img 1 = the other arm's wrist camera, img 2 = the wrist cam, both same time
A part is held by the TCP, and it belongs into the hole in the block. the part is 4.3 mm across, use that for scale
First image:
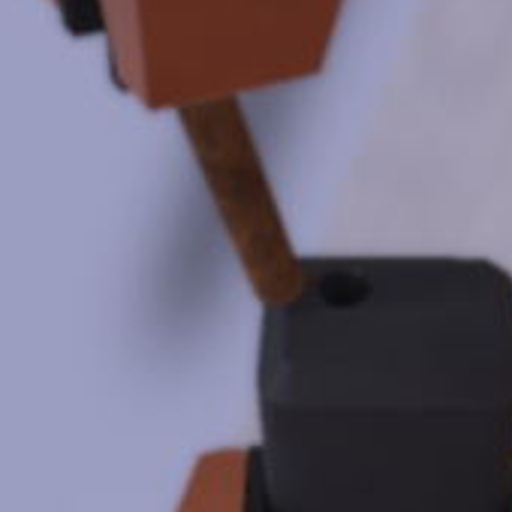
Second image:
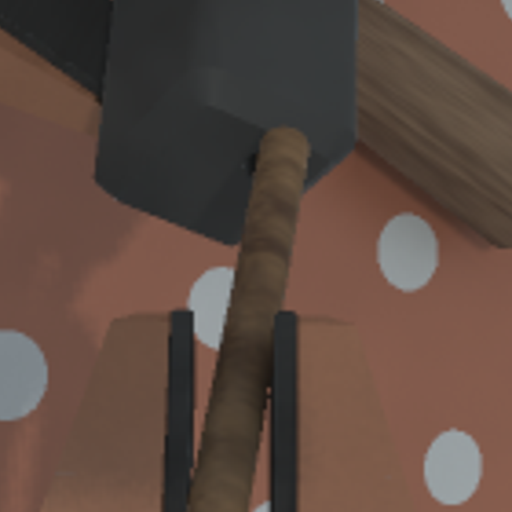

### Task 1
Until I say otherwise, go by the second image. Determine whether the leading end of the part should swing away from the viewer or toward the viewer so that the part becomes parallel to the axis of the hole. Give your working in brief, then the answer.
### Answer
If it were straight, the part would be seen about 52° from end-on
It's seen about 37° from end-on
Its tail end leans 52 - 37 = 15° toward the viewer, so its leading end points away from the viewer
Answer: Toward

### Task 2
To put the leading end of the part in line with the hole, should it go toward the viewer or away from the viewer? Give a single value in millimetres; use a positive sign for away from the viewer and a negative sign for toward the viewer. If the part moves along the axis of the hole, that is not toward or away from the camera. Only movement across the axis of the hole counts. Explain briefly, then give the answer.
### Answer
The second image: leading end at (285, 147), hole at (268, 169)
The first image: leading end at (278, 284), hole at (342, 287)
Let g be the gap along the axis, d the offset away from the second image's camera, and s the offset to the right in the second image
s ≈ 1.4 mm
In the second image it looks -2.0 mm out along the axis: 0.79 g + 0.61 d = -2.0
In the first image it looks -5.2 mm across the axis (right is positive): 0.87 d - 0.49 s = -5.2
Solving: g = 1.5 mm, d = -5.2 mm
Answer: +5.2

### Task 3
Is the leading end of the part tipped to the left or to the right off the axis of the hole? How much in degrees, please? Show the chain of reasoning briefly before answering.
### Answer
Leading end at (285, 147)
30 mm back along its center line: (240, 385)
If it were straight, that would be at (272, 448)
The difference has a component of 33.9 px to the left
At about 12.99 px/mm, that's 33.9 / 12.99 = 2.6 mm
Its tail end leans asin(2.6 / 30) = 5° that way, so its leading end points to the right
Answer: Right, 5°
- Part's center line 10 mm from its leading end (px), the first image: (245, 202)
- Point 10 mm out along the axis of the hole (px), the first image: (339, 185)
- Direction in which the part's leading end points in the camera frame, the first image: [0.17, 0.43, 0.89]
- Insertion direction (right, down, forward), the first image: [-0.01, 0.62, 0.78]
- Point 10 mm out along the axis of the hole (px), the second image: (264, 260)
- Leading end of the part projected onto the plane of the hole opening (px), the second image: (285, 133)
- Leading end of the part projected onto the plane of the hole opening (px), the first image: (279, 298)

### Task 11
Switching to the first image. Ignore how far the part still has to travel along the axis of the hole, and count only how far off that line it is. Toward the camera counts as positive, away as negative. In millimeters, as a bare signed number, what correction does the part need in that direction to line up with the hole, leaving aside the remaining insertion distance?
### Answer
-1.2

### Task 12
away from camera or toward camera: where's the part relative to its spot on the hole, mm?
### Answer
toward camera, 1.2 mm
